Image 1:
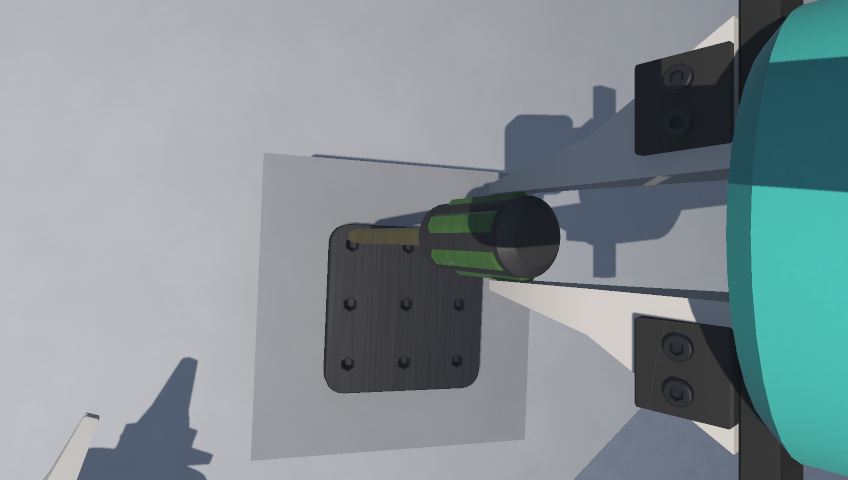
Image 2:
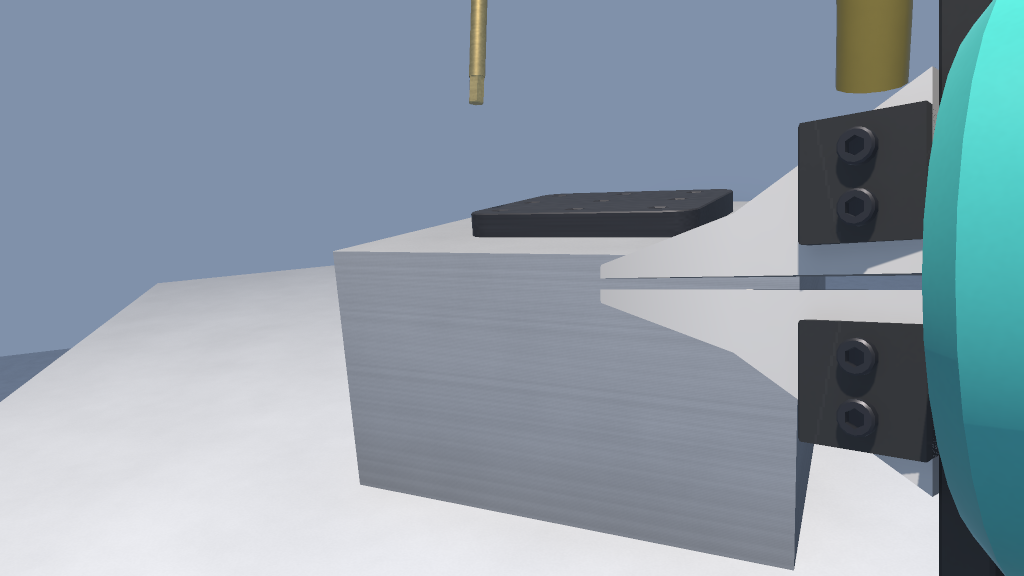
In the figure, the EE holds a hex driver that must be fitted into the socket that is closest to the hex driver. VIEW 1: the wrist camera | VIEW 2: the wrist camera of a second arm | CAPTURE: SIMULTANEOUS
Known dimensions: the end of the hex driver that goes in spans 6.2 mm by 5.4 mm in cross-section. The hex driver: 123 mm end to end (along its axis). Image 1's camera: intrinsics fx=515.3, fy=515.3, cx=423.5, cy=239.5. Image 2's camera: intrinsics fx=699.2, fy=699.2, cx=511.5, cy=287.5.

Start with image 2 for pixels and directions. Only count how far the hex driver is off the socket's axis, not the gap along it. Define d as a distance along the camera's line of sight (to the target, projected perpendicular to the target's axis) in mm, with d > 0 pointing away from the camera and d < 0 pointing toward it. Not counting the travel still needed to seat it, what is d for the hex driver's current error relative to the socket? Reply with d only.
-3.4
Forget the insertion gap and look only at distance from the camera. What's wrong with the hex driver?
Too close to the camera.
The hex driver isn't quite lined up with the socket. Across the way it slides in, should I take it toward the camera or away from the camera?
away
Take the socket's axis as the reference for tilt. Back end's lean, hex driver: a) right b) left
a
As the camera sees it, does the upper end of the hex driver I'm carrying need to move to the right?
No
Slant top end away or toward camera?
toward
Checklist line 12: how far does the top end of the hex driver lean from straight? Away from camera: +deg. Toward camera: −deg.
11°
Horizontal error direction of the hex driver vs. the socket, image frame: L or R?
L
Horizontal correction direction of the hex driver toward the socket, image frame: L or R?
R
